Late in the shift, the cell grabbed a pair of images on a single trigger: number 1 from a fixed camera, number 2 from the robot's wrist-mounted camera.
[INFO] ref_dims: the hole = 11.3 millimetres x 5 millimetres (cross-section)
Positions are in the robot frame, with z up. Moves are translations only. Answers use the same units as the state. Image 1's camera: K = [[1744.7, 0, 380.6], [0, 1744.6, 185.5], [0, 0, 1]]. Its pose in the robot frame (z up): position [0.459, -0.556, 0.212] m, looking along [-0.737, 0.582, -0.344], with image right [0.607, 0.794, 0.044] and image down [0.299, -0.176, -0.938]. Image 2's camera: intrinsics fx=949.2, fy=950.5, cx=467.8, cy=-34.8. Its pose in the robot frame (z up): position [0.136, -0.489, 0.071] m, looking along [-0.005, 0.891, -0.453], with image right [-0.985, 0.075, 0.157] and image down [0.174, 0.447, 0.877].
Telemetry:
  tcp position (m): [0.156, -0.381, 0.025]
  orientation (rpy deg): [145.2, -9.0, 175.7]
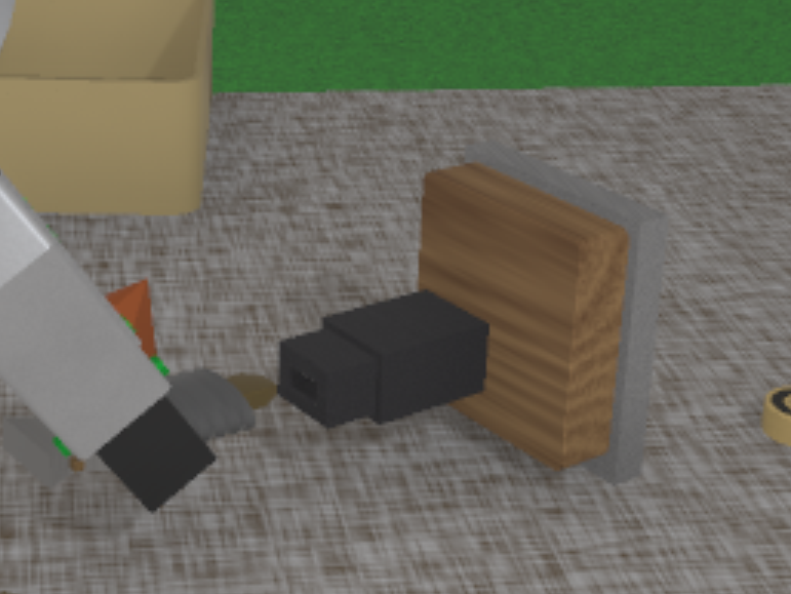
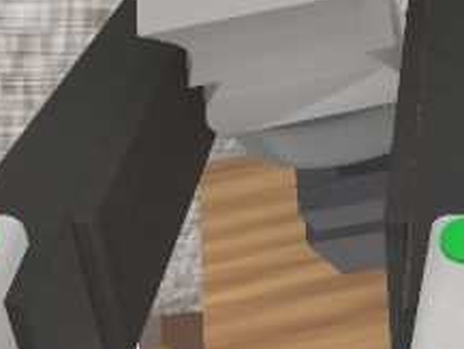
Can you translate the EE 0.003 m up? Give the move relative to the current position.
[0.000, 0.000, 0.003]
